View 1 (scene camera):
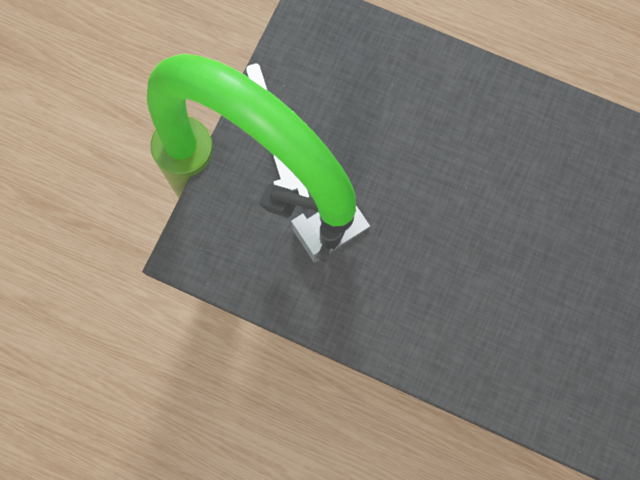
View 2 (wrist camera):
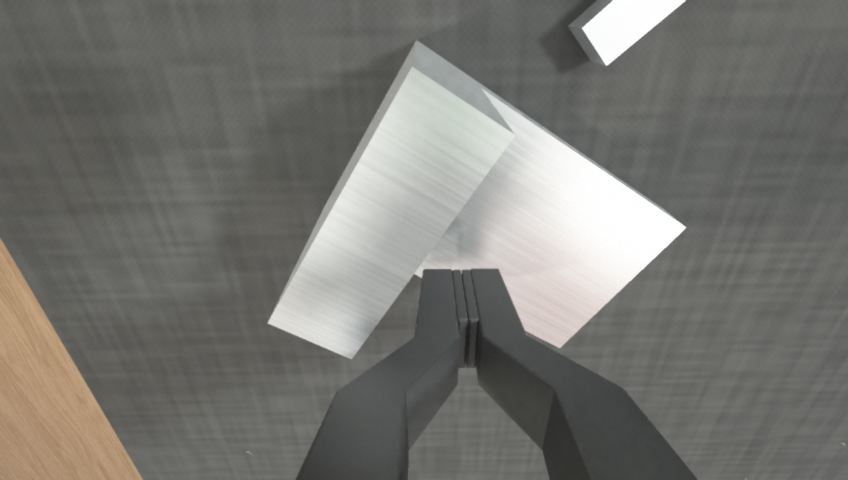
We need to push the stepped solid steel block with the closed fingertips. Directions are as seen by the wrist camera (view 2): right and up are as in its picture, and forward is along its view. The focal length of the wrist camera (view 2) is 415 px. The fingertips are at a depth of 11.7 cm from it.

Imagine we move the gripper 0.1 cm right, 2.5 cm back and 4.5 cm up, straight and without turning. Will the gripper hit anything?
Yes

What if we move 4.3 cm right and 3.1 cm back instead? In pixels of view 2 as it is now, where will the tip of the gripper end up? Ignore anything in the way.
(677, 310)

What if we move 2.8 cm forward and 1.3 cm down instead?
(453, 318)

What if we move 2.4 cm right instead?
(546, 291)
